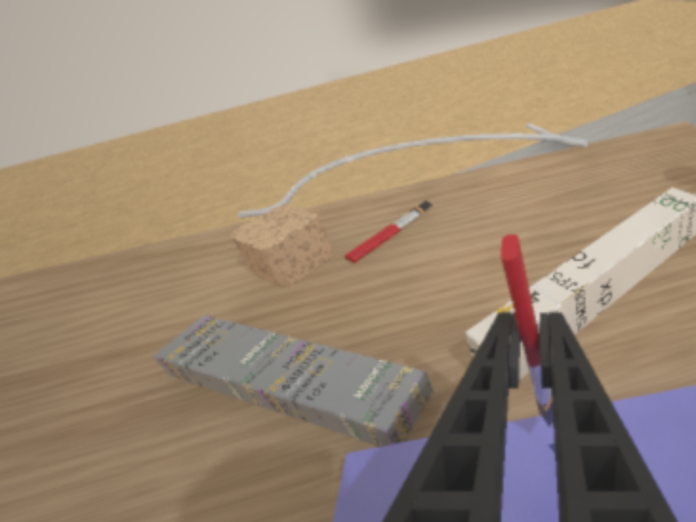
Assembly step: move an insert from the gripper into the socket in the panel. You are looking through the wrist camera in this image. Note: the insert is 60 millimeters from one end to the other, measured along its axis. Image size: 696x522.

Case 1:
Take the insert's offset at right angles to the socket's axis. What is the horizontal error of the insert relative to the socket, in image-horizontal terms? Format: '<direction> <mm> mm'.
left 1.3 mm
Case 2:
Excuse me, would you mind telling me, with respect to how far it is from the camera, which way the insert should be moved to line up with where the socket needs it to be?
Nearer the camera
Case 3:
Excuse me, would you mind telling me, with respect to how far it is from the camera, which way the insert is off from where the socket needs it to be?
Too far from the camera
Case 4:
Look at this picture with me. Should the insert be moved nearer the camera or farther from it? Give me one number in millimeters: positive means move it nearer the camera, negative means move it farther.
+3.1 mm
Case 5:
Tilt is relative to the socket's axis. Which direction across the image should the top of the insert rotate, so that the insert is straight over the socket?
Right
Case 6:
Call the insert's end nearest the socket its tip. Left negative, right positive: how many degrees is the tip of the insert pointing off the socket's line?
2°
